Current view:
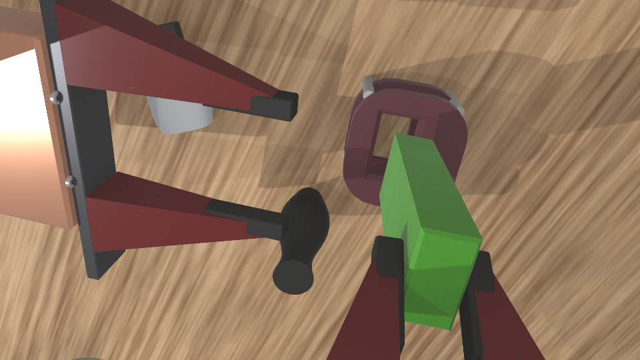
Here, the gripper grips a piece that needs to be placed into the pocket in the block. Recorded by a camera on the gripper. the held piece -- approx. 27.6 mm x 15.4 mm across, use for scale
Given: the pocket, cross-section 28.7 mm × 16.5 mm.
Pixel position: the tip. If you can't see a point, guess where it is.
[405, 167]
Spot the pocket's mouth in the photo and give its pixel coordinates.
[393, 149]
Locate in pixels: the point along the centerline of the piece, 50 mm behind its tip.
[419, 219]
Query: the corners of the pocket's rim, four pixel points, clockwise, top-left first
[382, 114], [420, 121], [404, 181], [368, 175]
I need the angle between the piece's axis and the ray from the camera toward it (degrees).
20 deg
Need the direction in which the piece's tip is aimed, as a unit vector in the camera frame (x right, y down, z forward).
[0.07, -0.36, 0.93]
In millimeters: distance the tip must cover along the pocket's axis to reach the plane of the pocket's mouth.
13.6 mm
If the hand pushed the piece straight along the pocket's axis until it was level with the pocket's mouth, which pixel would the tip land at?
[402, 154]
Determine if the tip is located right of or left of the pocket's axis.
right
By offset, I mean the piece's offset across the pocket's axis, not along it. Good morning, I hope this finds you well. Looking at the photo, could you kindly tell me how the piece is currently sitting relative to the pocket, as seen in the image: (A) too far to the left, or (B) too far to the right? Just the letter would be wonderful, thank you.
B
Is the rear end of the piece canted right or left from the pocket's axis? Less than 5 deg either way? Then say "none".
none
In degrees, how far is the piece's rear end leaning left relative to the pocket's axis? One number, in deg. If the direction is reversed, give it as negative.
-1
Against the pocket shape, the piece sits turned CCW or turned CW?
CW
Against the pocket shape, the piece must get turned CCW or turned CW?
CCW
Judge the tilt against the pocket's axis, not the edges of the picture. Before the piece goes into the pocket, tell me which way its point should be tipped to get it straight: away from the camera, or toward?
Toward
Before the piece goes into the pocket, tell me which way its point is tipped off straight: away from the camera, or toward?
Away
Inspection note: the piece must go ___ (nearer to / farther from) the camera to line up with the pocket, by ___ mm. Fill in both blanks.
Nearer to, 3.4 mm
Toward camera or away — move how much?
3.4 mm toward the camera.
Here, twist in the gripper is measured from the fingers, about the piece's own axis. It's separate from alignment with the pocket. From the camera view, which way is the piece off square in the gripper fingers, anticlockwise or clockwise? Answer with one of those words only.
clockwise
